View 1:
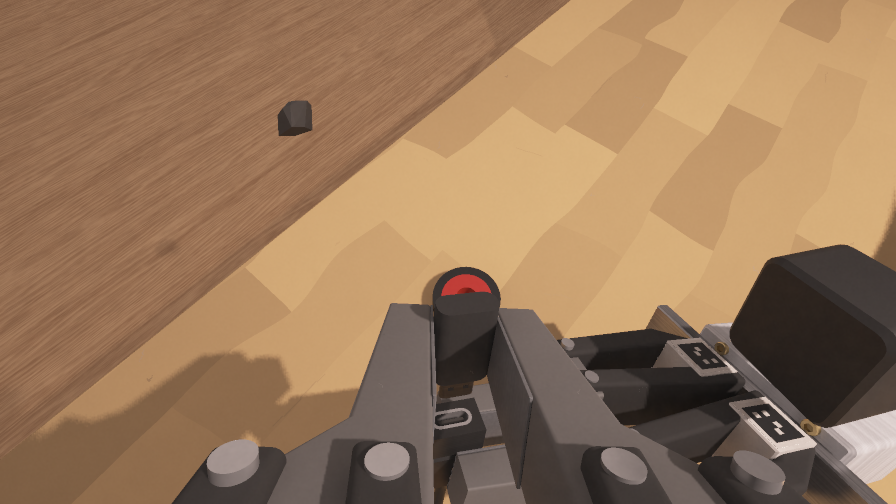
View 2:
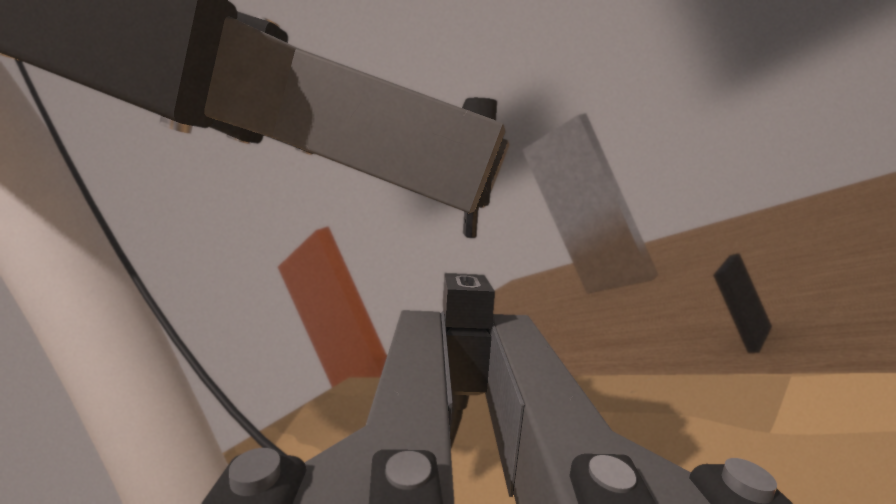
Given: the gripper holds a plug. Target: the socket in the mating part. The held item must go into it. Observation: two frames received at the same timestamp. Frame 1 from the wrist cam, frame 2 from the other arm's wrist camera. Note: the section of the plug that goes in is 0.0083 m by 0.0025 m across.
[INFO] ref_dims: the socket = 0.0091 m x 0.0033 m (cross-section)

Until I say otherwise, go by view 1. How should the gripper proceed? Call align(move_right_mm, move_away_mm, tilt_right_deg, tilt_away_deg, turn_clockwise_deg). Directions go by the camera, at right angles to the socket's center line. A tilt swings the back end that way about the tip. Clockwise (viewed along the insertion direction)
align(-0.1, 0.3, 0, 0, 0)

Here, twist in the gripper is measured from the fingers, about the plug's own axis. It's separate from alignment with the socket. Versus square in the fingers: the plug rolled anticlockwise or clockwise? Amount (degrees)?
14 degrees anticlockwise

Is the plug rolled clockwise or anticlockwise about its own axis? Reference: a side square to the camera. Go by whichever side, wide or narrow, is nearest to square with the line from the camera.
anticlockwise
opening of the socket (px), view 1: (451, 418)
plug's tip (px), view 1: (455, 393)
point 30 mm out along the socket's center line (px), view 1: (463, 330)
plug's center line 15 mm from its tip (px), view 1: (461, 347)
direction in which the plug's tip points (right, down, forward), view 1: [-0.08, 0.85, 0.52]
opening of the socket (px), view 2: (467, 281)
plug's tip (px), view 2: (469, 236)
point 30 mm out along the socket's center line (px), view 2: (477, 142)
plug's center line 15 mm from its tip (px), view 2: (474, 166)
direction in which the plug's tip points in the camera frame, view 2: [-0.06, 0.99, 0.16]
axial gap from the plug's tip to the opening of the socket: 10.1 mm
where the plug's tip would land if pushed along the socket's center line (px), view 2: (466, 281)
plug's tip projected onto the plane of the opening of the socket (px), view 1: (451, 419)
